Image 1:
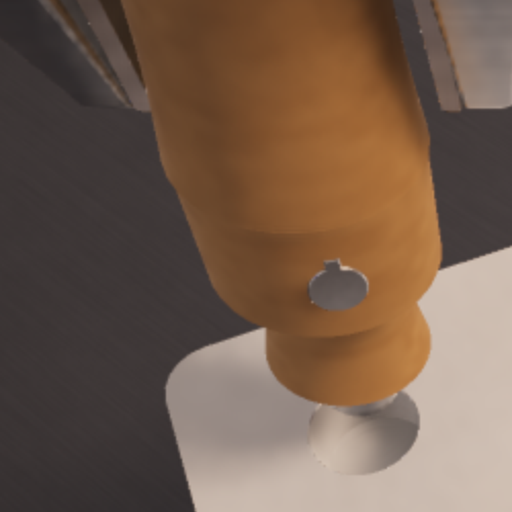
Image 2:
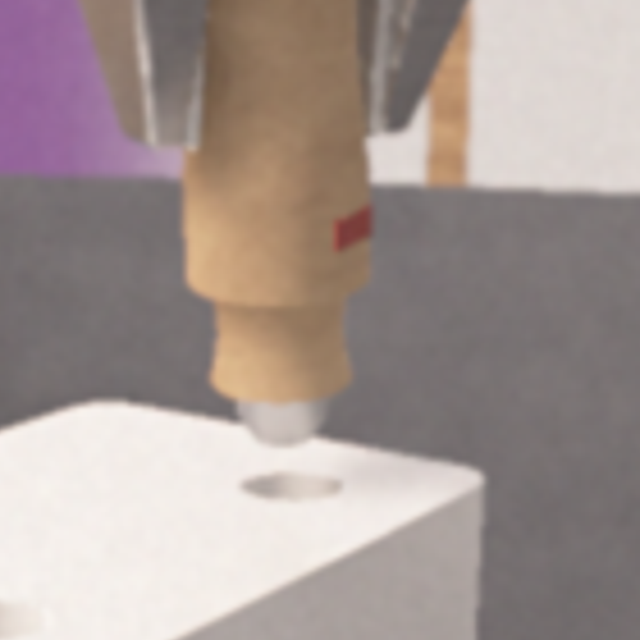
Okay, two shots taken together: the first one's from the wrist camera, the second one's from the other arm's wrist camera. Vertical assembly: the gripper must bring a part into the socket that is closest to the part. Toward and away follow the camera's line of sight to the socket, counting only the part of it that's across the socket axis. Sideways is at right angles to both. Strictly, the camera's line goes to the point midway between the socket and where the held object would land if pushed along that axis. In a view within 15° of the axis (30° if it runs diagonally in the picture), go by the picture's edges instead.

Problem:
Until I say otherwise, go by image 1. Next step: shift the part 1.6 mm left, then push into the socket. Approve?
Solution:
Not yet. Swing the part's tail end 8 degrees left, pivoting on its bottom. Then make that move, and slide it straight in.
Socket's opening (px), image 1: (363, 427)
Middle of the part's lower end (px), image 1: (361, 390)
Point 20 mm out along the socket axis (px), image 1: (301, 311)
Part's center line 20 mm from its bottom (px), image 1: (324, 246)
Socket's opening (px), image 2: (291, 486)
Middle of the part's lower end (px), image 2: (283, 435)
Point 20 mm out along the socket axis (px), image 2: (294, 318)
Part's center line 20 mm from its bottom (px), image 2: (279, 270)
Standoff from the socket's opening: 6.5 mm
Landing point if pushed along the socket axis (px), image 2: (282, 489)
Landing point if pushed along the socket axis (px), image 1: (378, 423)
